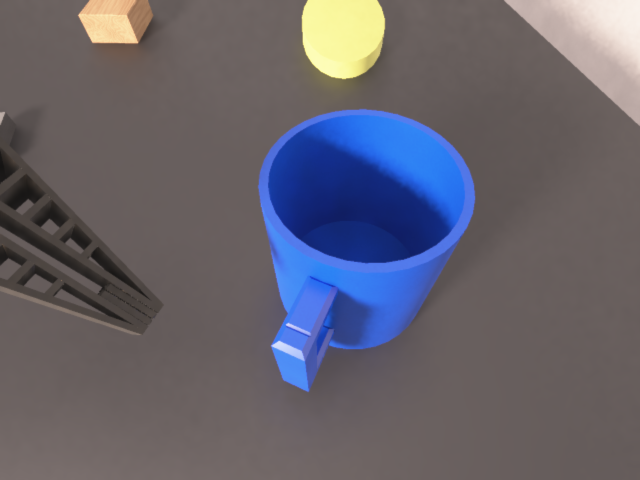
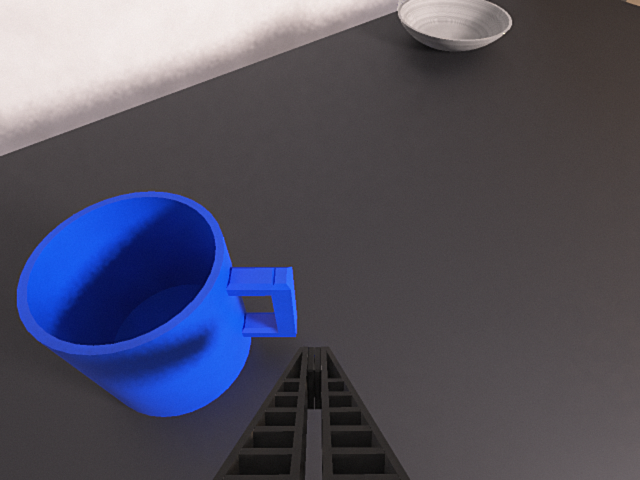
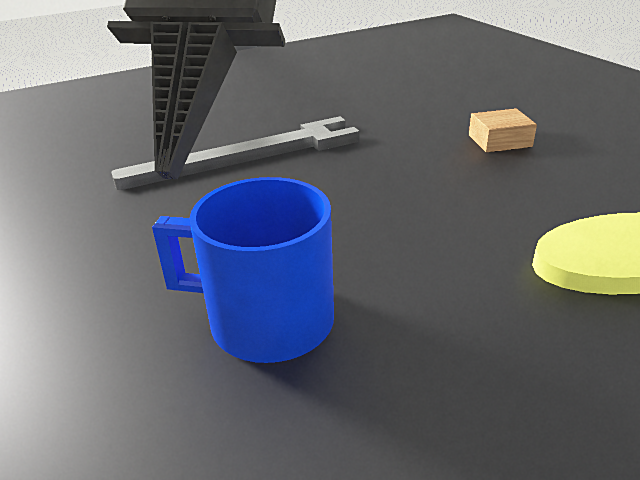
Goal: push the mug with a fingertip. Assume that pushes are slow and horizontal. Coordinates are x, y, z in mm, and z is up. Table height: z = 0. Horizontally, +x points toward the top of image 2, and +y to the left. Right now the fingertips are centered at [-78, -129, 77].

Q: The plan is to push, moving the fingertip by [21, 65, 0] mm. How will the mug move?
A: It slides, and turns clockwise by about 15° (seen from above).

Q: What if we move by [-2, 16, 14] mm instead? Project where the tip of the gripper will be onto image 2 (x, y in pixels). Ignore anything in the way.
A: [264, 353]

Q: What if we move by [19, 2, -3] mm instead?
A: [308, 318]

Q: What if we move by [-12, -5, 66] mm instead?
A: [333, 300]

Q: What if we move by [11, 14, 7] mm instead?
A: [274, 327]

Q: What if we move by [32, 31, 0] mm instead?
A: [239, 287]

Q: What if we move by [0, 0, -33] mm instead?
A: [315, 393]

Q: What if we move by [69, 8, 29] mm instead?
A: [296, 173]
